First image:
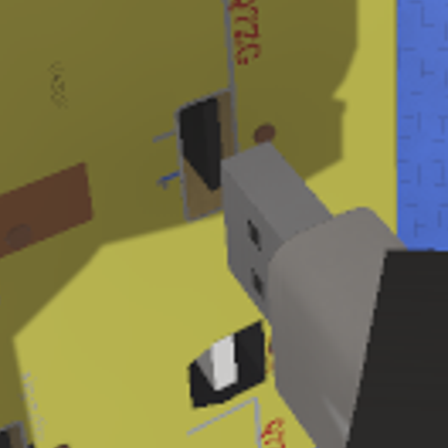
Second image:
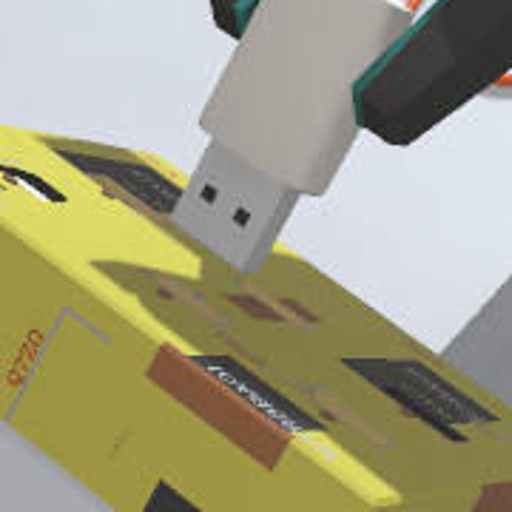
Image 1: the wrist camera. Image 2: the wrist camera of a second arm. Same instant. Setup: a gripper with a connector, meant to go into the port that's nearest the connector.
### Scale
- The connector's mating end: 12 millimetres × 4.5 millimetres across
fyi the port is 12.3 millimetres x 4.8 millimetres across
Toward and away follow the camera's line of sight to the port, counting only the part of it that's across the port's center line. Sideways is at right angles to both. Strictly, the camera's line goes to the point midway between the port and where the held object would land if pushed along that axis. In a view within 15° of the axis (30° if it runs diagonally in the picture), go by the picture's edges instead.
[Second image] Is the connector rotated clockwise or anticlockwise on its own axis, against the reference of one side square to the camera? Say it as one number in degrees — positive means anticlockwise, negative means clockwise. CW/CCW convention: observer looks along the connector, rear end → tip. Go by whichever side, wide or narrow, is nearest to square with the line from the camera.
-28
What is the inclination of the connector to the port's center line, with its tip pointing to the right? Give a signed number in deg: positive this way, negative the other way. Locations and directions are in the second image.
0
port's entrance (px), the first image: (209, 156)
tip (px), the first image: (247, 205)
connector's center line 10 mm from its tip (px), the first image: (309, 282)
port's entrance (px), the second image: (186, 296)
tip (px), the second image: (212, 247)
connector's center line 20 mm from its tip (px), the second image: (291, 102)
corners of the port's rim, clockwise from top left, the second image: (139, 269), (160, 271), (232, 324), (212, 323)
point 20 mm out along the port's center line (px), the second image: (263, 154)
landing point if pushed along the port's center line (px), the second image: (186, 296)
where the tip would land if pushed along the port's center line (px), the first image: (208, 156)
